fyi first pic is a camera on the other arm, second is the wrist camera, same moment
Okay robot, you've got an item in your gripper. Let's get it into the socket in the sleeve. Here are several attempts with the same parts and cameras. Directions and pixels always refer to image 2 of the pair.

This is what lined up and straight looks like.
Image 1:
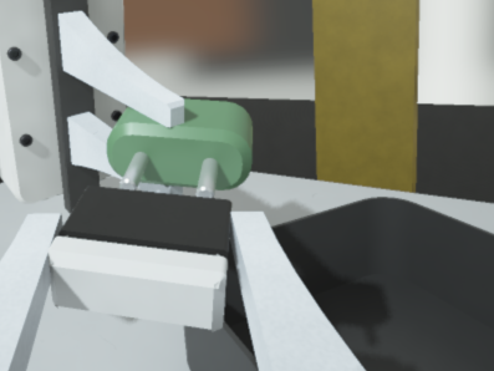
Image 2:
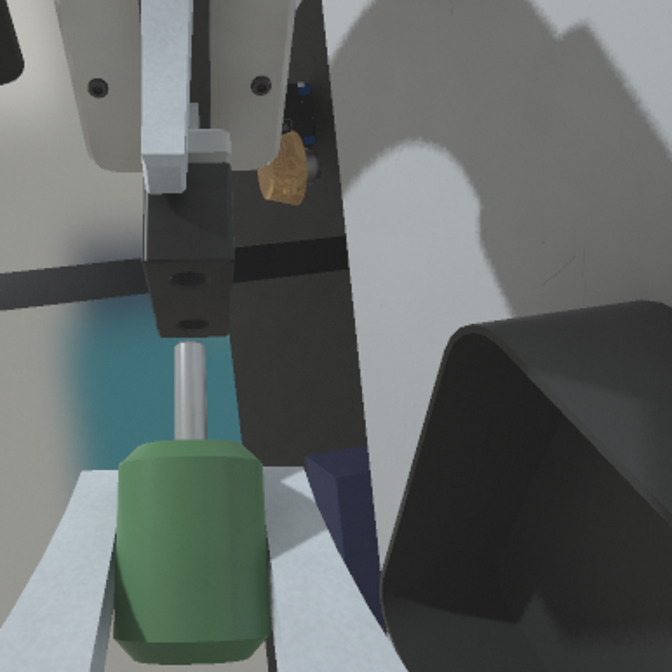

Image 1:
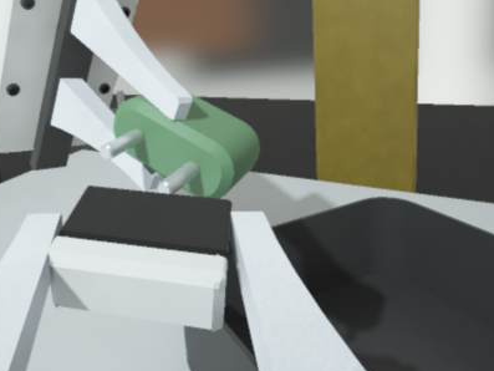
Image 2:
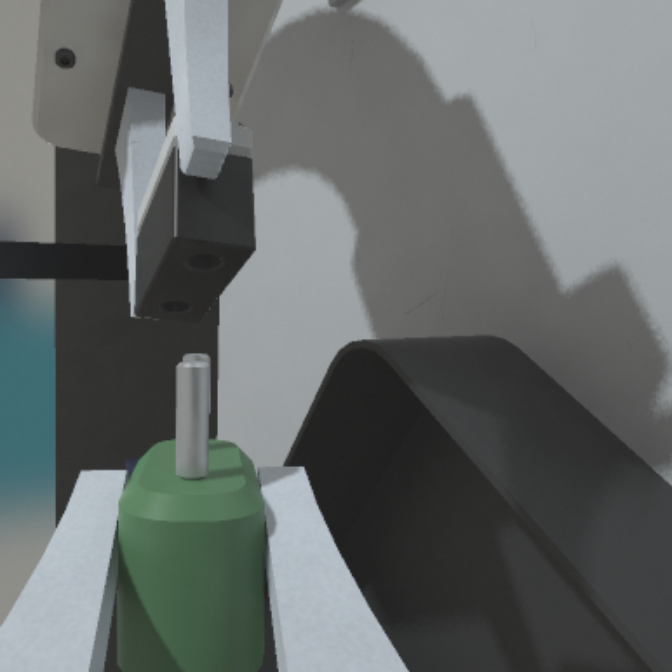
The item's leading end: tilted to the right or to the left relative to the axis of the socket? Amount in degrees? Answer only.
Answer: 0°
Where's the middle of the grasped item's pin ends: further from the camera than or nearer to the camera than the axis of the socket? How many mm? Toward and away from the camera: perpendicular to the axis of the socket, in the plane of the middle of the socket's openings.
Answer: 9.4 mm nearer
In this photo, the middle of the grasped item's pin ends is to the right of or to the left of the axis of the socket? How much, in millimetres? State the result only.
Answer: 1.0 mm right
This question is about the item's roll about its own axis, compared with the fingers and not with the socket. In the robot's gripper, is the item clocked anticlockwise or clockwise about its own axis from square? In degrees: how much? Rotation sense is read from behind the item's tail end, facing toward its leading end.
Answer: 0°
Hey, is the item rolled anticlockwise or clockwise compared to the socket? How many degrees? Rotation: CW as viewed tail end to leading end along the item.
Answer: 17° anticlockwise
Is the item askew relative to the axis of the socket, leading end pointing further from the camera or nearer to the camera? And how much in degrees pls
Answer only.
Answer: 22° nearer
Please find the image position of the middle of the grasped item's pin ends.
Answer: (194, 357)

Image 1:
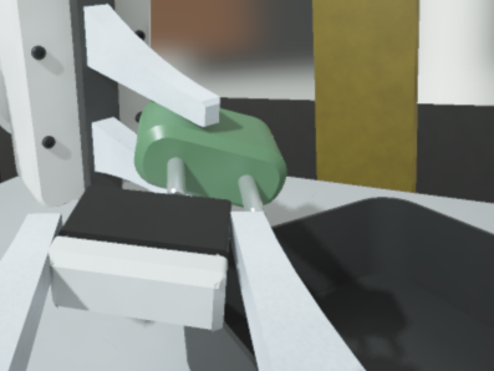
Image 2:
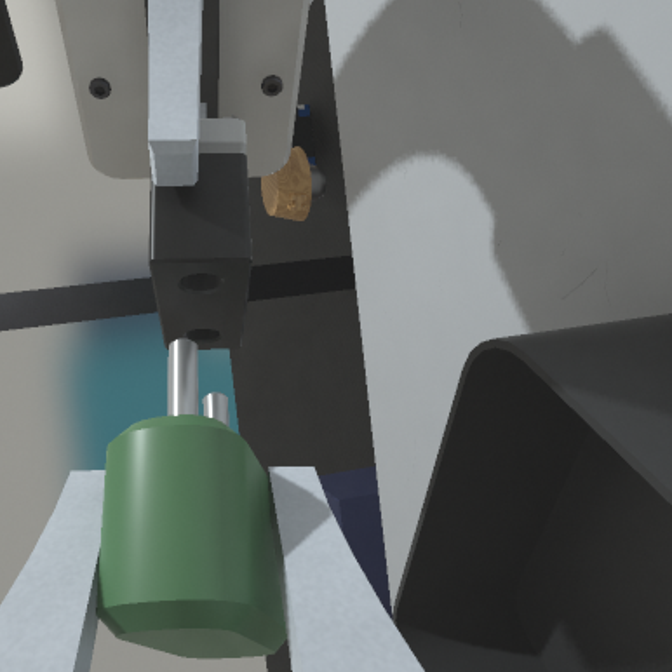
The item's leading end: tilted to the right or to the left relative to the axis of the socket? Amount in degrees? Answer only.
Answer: 0°
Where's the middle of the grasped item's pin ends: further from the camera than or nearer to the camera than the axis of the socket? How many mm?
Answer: 12.7 mm further
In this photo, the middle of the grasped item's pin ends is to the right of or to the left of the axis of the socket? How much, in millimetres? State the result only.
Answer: 0.4 mm left
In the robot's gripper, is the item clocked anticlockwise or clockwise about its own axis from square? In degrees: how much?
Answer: 15° anticlockwise
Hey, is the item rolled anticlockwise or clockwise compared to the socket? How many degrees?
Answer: 15° anticlockwise
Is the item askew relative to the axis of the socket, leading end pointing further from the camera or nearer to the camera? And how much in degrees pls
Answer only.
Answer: 10° further
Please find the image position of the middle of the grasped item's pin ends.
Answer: (200, 372)

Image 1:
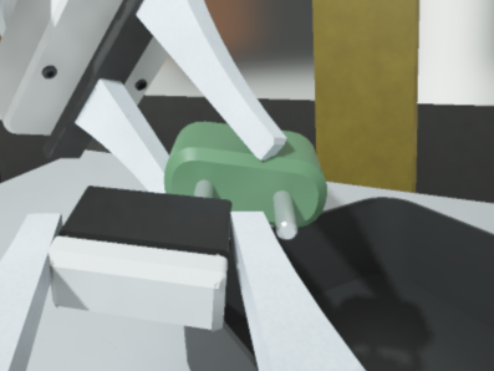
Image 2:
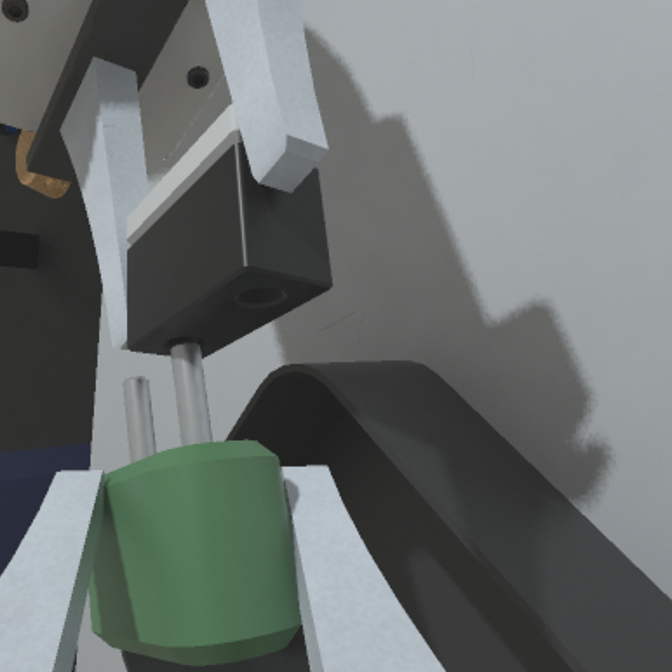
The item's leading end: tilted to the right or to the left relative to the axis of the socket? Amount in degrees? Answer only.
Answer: 5° left
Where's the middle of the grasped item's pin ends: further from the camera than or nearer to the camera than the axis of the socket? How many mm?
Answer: 16.2 mm further
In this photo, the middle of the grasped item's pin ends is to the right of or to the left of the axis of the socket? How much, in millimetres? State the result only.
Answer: 9.0 mm left
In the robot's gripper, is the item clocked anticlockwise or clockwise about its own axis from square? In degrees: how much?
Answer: 28° clockwise
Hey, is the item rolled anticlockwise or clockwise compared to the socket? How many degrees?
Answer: 3° anticlockwise
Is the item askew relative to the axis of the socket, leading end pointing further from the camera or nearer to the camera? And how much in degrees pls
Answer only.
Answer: 2° nearer
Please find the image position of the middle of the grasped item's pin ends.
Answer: (158, 363)

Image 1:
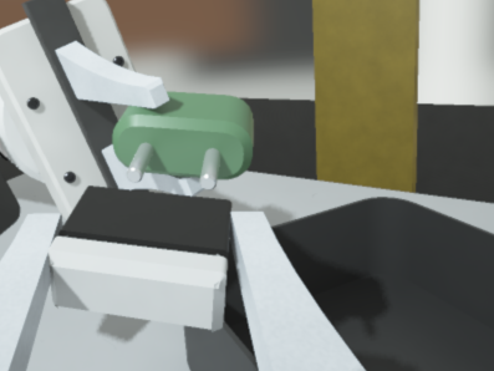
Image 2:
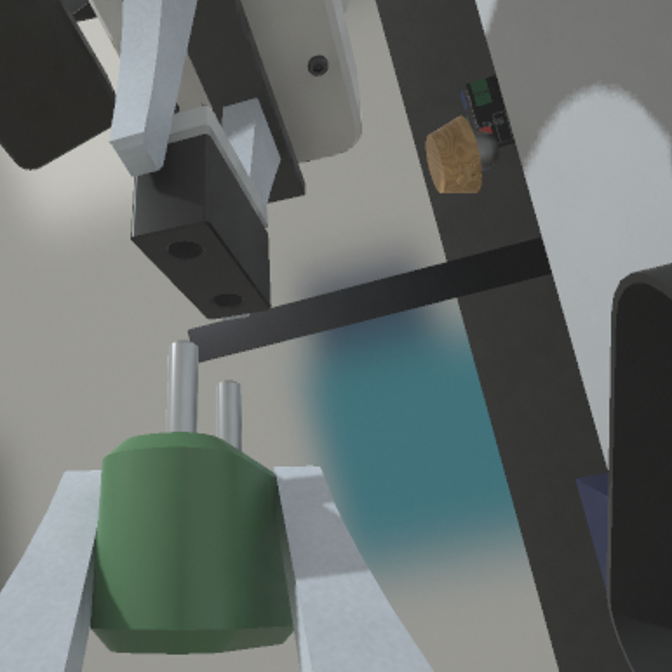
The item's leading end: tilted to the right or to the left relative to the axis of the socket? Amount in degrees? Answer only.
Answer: 0°
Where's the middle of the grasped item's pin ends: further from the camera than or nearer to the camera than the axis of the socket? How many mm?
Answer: 0.2 mm further
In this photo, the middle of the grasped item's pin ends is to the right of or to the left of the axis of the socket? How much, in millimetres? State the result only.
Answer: 0.1 mm right
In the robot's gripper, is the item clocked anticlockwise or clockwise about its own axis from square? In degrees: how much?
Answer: 22° anticlockwise
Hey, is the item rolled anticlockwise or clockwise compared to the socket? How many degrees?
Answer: 0°
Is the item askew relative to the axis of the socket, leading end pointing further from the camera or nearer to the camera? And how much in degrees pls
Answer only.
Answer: 0°
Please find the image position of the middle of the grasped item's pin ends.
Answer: (207, 365)

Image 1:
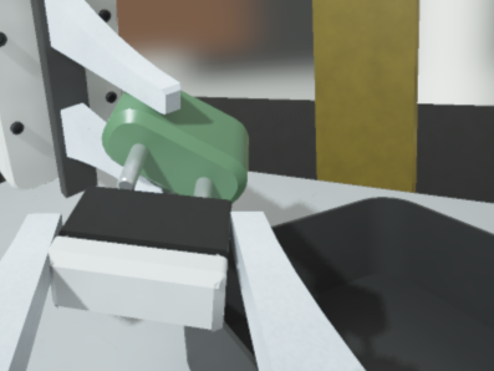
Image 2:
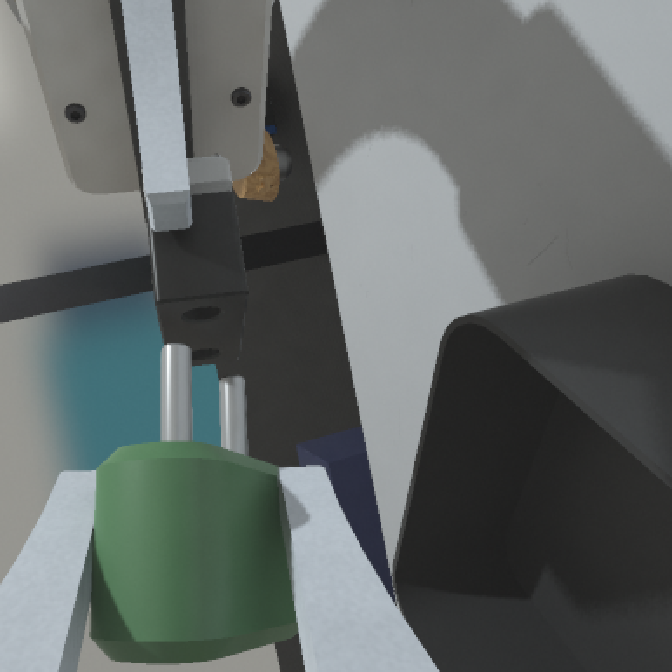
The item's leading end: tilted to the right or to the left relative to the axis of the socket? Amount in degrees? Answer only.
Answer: 6° right
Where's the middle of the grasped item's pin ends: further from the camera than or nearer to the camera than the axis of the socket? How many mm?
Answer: 0.2 mm further
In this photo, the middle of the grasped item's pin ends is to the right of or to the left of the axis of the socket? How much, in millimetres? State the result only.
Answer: 0.0 mm
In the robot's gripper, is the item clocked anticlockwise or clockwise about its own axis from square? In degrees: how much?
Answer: 27° anticlockwise
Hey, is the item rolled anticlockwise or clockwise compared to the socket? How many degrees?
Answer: 27° anticlockwise
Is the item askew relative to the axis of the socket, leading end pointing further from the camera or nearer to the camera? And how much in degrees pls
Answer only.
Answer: 1° further
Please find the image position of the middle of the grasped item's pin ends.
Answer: (206, 363)
